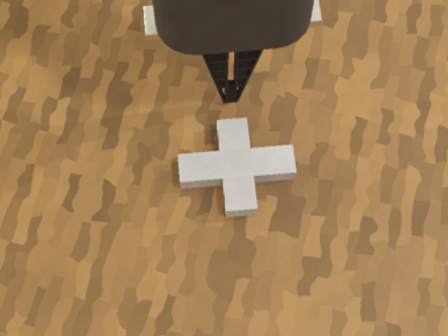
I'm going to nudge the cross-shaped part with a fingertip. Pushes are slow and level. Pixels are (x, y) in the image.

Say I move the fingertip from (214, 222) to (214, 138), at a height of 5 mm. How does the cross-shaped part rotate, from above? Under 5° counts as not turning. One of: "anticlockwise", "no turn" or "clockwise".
clockwise
